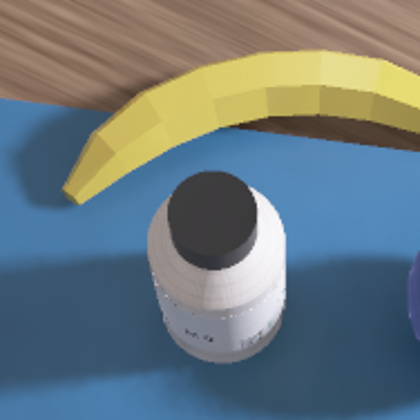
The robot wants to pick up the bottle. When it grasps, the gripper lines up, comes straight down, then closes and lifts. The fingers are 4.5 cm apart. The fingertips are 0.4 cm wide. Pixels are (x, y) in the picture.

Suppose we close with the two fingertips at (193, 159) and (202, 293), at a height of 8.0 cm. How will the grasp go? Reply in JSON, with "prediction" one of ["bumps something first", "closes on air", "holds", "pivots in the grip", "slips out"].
{"prediction": "holds"}
